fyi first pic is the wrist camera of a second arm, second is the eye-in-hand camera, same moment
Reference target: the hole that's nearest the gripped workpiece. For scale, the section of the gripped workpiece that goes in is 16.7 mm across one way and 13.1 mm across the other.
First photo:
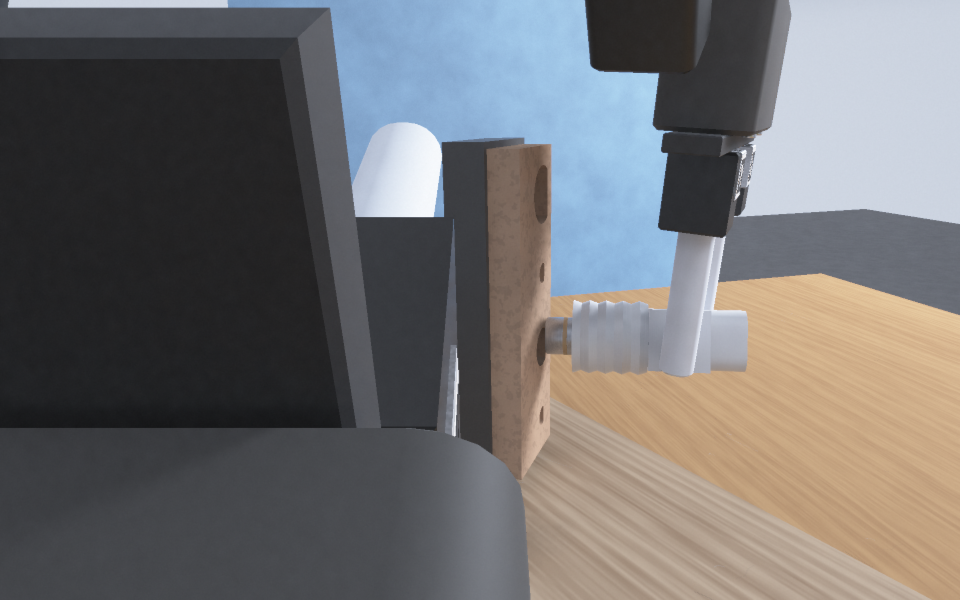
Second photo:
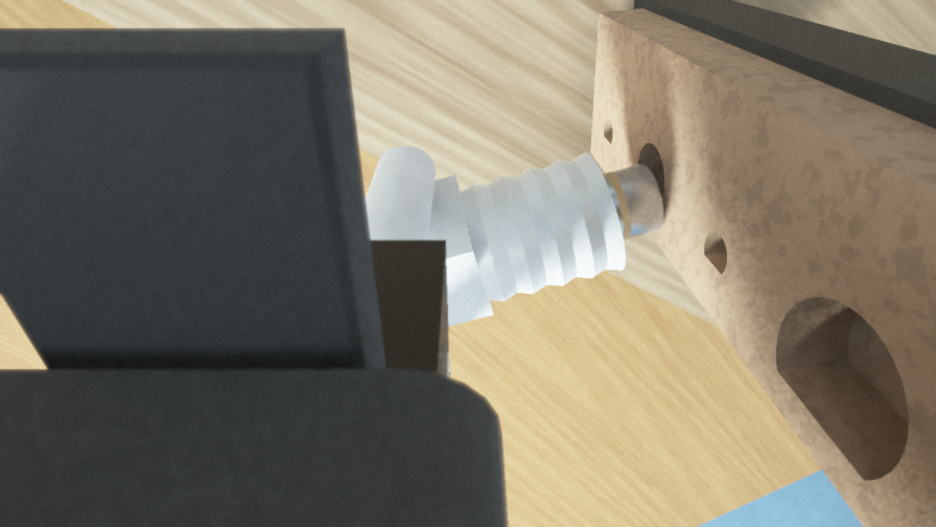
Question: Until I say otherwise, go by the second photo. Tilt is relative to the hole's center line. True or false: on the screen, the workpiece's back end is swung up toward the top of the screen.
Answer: False
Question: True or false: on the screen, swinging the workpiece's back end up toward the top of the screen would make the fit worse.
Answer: False
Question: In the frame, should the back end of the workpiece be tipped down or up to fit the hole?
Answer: up
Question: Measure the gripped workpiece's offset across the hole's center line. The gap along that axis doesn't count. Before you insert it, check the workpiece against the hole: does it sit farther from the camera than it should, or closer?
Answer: Closer
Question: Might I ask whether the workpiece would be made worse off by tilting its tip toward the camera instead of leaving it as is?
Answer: Yes
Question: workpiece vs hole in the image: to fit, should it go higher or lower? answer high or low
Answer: high
